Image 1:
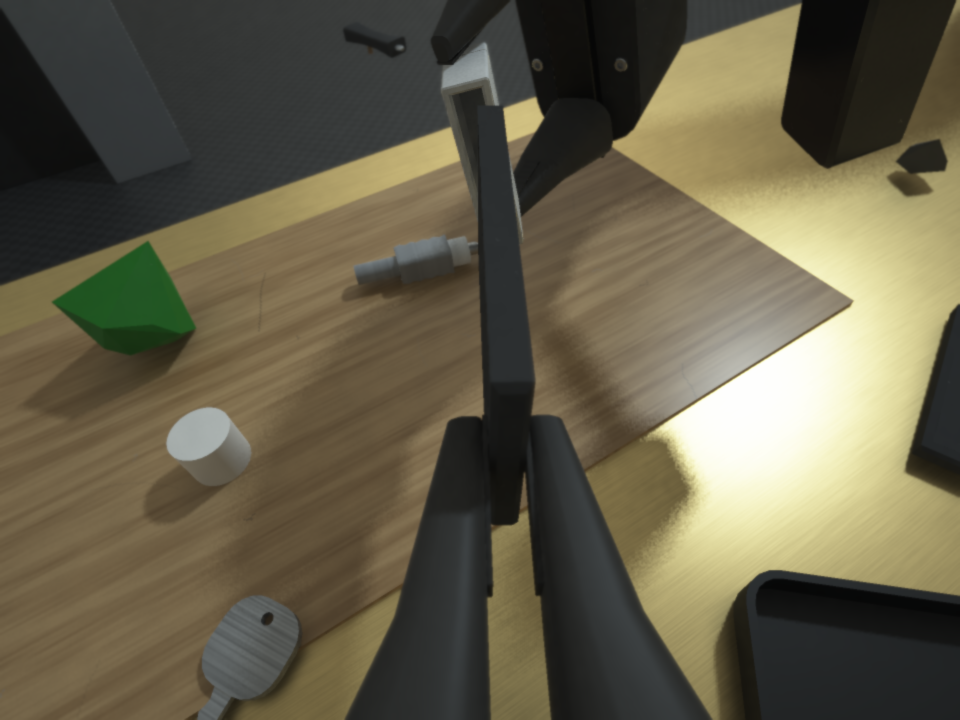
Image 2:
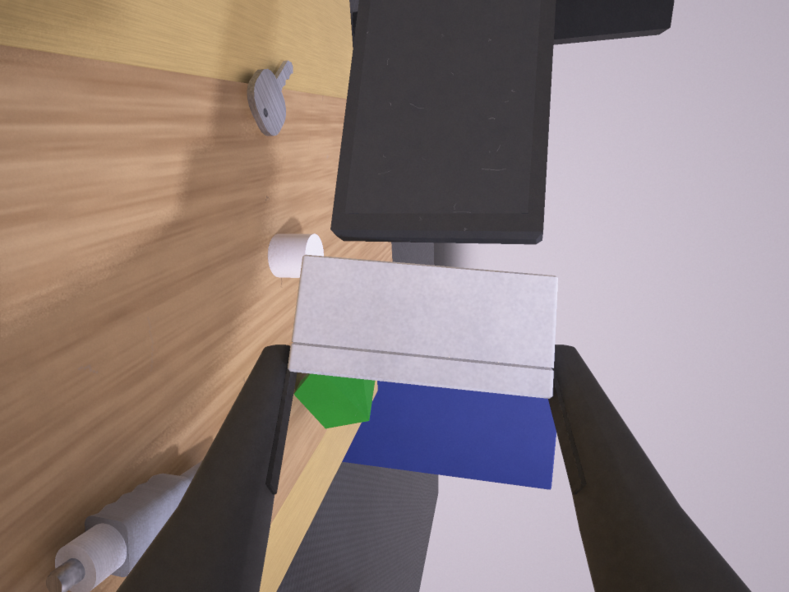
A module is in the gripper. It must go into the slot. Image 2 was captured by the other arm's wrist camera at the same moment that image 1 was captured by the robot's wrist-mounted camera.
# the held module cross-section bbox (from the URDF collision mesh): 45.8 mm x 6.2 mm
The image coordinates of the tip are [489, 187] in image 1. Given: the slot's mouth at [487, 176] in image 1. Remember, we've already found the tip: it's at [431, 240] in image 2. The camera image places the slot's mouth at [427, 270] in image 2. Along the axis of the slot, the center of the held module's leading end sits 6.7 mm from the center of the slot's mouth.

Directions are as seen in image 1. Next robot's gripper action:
Turn the module 13° anticlockwise, as seen from its rear end. Then guide it straight in.
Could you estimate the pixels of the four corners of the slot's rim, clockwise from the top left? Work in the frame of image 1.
[451, 96], [481, 88], [515, 239], [491, 244]
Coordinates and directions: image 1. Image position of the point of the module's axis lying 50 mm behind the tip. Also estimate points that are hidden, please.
[497, 315]
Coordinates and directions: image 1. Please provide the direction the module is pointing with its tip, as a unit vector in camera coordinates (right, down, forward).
[-0.02, -0.76, 0.65]
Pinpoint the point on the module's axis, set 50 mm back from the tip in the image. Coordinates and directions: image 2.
[450, 32]
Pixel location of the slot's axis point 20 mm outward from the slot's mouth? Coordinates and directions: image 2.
[435, 182]
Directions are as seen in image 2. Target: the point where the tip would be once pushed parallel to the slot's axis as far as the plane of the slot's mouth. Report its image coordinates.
[428, 270]
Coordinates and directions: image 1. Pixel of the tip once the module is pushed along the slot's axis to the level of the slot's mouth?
[488, 174]
